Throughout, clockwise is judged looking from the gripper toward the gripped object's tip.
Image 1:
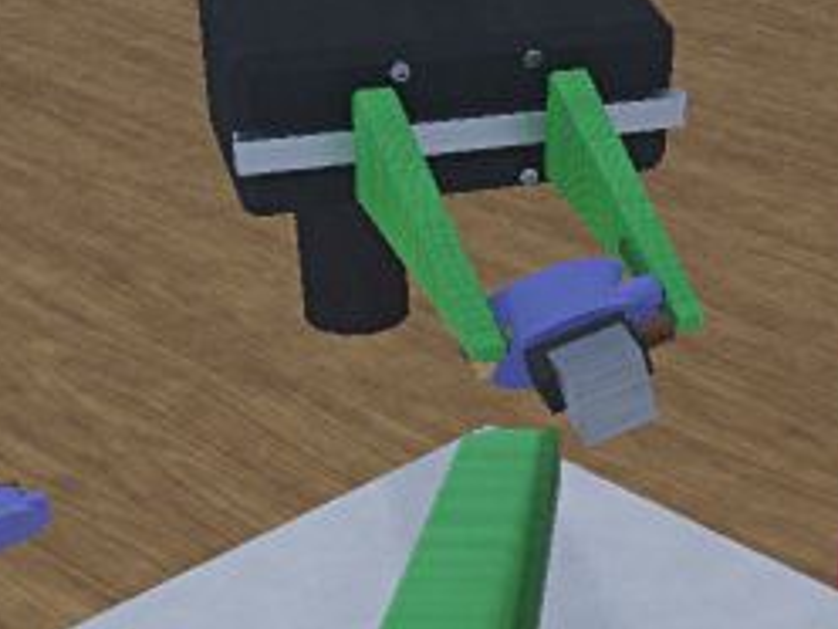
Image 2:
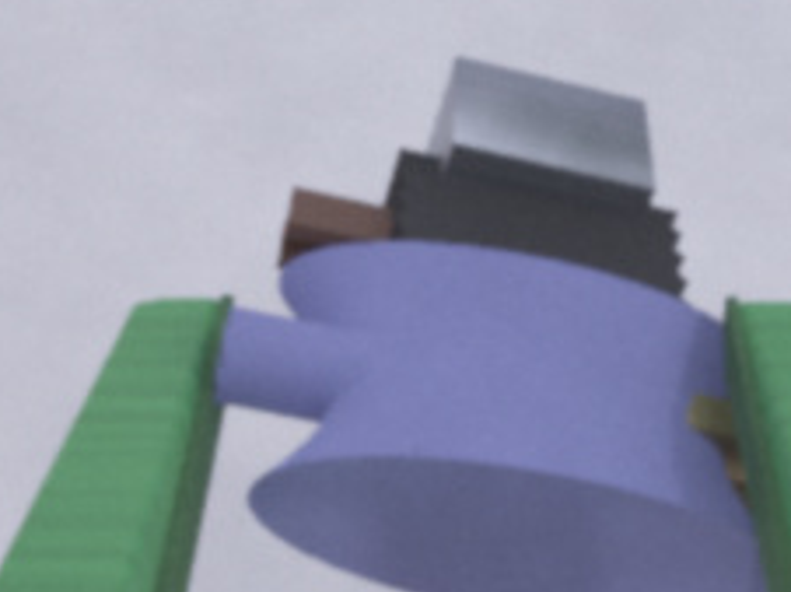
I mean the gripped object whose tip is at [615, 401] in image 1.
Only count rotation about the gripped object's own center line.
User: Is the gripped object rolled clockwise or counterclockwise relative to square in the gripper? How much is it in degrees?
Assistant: 15.4 degrees clockwise
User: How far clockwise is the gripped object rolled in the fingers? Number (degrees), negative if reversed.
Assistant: 15.4
